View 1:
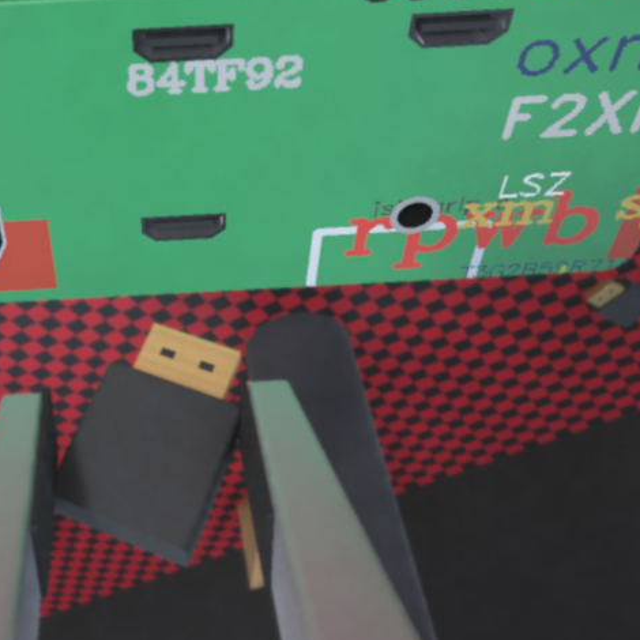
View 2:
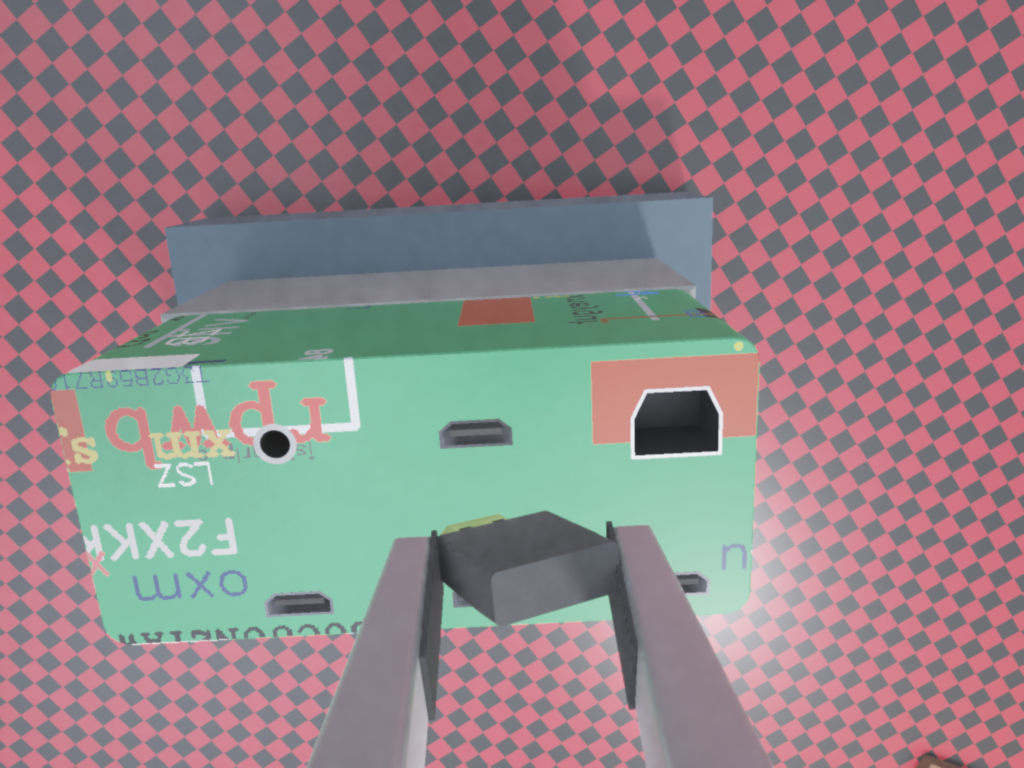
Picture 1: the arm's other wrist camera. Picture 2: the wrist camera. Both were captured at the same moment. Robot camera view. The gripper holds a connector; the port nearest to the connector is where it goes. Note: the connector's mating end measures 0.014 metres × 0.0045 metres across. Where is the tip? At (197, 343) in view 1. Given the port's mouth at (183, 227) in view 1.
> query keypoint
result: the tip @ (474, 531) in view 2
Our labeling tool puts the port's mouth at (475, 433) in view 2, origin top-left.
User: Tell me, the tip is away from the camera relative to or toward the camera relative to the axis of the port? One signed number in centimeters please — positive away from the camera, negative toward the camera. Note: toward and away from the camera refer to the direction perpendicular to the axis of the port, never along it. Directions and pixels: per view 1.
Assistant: -0.61
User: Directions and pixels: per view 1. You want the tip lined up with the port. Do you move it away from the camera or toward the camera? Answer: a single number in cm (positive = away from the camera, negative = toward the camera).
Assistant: 0.61
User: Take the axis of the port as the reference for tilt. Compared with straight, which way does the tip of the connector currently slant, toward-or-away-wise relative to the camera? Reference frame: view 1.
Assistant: Toward the camera
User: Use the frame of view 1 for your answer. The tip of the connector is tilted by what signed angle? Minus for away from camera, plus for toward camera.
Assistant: +9°
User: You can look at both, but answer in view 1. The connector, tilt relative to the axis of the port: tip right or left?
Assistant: Right
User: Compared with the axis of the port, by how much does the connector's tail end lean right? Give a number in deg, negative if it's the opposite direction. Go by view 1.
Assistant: -27
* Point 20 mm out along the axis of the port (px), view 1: (192, 307)
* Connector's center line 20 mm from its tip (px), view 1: (147, 460)
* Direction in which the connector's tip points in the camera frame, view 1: [0.40, -0.75, 0.54]
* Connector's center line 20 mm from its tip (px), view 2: (525, 562)
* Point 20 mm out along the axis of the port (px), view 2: (472, 470)
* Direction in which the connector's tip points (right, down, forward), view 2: [-0.43, -0.06, 0.90]
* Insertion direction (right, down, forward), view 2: [-0.01, -0.28, 0.96]
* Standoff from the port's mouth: 3.28 cm
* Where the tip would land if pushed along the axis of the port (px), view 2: (479, 459)
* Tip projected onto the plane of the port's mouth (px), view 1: (181, 203)
